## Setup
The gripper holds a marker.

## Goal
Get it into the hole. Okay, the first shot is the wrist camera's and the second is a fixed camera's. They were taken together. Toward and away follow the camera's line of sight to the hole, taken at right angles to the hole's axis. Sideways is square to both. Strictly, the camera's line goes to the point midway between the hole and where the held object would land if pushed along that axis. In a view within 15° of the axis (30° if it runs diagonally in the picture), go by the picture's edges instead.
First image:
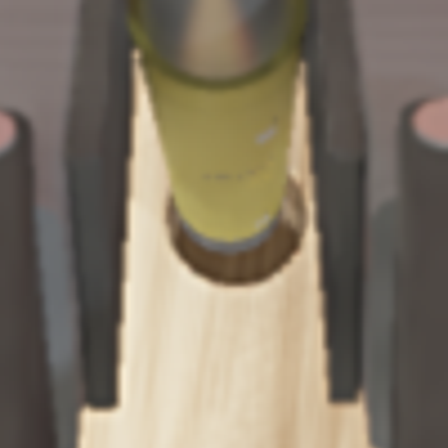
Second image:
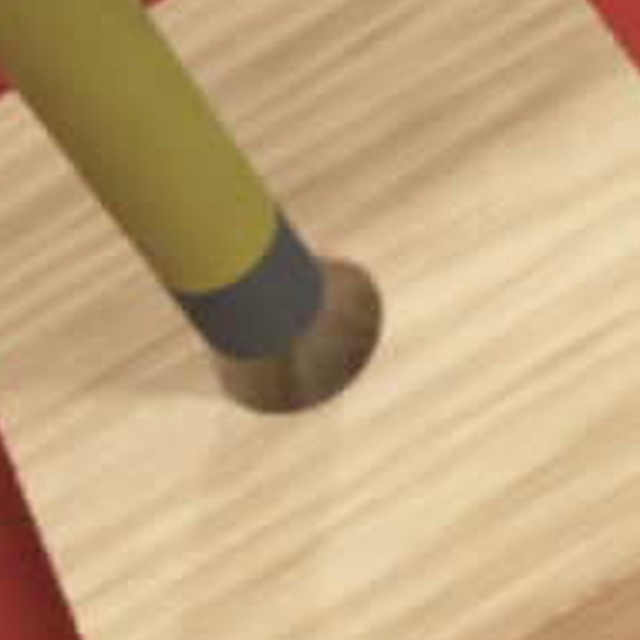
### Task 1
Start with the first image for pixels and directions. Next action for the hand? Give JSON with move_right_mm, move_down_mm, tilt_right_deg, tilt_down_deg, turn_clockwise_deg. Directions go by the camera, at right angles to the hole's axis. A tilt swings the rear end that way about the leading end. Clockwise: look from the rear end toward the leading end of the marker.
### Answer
{"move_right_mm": 0.9, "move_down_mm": 1.1, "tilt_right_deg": 0, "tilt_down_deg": 0, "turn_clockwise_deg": 0}
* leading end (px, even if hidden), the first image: (229, 200)
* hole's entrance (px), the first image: (236, 215)
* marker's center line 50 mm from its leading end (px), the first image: (225, 136)
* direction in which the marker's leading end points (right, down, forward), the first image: [0.00, 0.23, 0.97]
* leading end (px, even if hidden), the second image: (263, 305)
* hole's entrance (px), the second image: (294, 331)
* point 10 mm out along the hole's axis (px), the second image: (259, 281)
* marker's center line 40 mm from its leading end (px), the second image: (105, 84)
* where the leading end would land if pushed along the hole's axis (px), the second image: (290, 343)
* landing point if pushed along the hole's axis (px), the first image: (230, 207)
